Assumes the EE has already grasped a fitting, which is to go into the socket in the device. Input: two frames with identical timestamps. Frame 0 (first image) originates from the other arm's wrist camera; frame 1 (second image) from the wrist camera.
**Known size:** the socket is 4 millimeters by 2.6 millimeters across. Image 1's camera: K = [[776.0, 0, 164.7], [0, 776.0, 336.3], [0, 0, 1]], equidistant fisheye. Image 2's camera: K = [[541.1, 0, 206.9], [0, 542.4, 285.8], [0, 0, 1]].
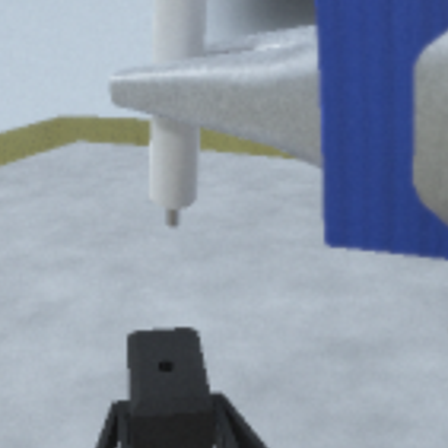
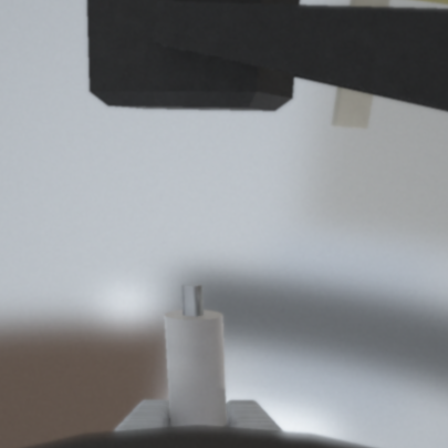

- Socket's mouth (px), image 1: (166, 366)
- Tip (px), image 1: (171, 222)
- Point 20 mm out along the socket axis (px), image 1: (160, 262)
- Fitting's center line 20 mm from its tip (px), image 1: (176, 104)
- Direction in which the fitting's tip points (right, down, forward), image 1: [-0.03, 0.81, 0.59]
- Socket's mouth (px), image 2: (202, 108)
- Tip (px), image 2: (191, 284)
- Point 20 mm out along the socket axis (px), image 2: (198, 239)
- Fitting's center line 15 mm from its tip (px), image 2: (196, 374)
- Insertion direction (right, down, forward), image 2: [0.03, -0.96, -0.28]
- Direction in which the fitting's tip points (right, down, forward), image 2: [-0.04, -0.99, -0.16]
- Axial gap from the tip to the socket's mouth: 27 mm
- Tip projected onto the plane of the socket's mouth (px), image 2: (196, 108)
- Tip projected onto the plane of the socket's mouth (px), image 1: (178, 366)
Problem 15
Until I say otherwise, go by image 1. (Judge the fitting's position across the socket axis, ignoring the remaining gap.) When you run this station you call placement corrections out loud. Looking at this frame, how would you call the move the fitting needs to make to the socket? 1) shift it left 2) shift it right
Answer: 1
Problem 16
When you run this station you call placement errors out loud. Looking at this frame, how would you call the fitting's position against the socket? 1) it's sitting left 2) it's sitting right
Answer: 2
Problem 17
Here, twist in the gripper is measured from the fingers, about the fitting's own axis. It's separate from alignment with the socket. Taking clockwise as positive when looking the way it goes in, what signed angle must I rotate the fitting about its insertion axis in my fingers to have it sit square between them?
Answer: 30°
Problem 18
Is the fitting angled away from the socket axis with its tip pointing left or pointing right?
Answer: Left
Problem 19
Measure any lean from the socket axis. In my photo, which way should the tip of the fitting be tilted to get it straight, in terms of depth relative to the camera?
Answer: Toward the camera
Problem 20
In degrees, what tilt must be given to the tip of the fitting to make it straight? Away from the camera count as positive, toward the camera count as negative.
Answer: -7°
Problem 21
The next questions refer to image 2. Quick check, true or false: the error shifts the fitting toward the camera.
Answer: True
